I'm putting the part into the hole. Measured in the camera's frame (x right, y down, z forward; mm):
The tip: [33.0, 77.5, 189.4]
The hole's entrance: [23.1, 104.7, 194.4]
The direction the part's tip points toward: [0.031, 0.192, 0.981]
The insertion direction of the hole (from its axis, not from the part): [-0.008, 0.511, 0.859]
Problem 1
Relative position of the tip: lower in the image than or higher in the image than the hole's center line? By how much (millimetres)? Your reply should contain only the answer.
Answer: 20.8 mm higher

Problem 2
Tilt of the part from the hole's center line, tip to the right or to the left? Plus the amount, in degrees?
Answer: 2° right

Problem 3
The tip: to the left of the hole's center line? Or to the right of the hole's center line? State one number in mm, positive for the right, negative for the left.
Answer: +9.8

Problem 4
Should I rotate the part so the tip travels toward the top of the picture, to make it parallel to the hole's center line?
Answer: No
